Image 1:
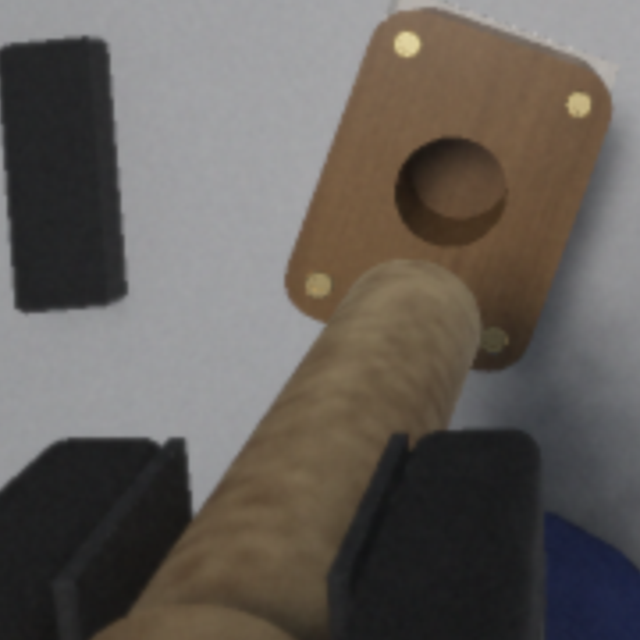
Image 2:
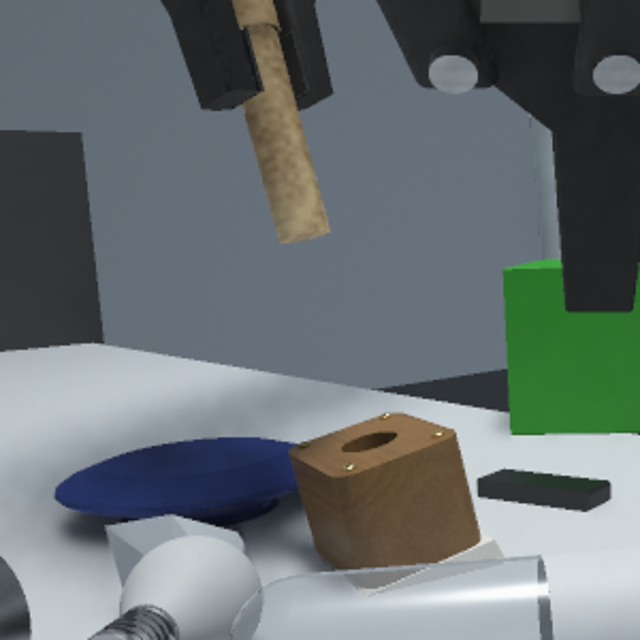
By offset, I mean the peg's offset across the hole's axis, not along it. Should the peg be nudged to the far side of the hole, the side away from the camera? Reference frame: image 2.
No

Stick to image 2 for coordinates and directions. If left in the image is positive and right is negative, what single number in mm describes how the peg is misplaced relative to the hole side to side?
+2.5 mm

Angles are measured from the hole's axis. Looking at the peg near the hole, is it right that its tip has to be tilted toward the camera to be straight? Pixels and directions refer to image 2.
No
